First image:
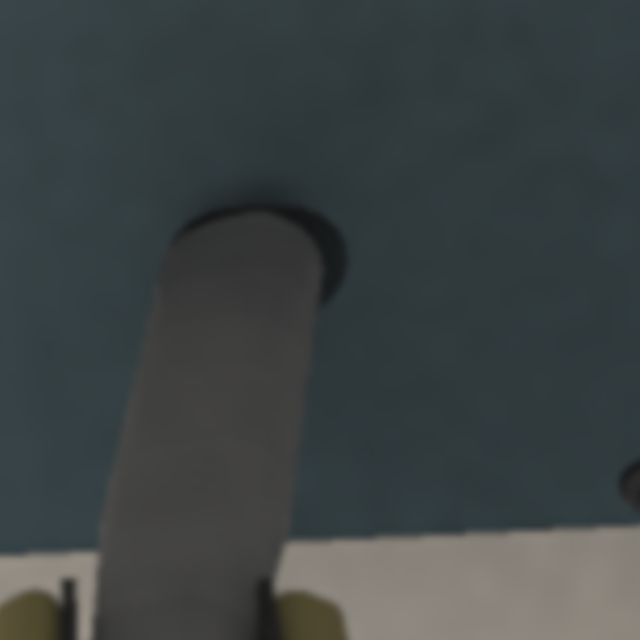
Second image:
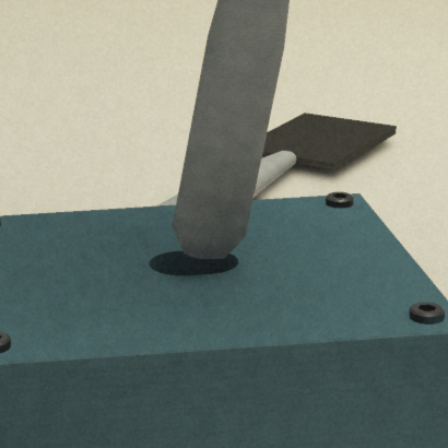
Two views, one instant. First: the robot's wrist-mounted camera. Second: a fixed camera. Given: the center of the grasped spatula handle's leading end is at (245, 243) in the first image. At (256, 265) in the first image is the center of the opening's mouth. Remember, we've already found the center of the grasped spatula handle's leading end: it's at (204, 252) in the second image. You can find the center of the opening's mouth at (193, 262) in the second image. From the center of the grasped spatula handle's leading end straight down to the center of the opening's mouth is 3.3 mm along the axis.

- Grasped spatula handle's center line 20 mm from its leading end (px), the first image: (219, 387)
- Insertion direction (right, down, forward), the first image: [-0.02, -0.53, 0.85]
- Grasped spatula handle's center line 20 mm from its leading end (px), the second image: (226, 138)
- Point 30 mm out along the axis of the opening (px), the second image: (191, 90)
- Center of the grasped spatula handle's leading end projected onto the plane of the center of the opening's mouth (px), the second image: (204, 271)
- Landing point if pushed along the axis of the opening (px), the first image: (241, 222)
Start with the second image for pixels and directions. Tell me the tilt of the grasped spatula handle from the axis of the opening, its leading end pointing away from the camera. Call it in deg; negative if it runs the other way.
-1
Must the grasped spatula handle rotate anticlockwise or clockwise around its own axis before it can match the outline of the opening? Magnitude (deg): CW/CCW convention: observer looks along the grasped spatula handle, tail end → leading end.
17 degrees clockwise
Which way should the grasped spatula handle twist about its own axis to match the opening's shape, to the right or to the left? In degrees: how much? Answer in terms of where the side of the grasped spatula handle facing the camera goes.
17 degrees left
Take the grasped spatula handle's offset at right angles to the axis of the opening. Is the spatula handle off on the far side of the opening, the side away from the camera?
No
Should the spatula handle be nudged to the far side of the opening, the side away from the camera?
Yes
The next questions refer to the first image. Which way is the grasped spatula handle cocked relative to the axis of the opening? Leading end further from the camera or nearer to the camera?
Further
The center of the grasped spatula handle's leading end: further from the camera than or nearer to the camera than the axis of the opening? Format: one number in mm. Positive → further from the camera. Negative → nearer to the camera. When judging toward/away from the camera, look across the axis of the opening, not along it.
-4.4
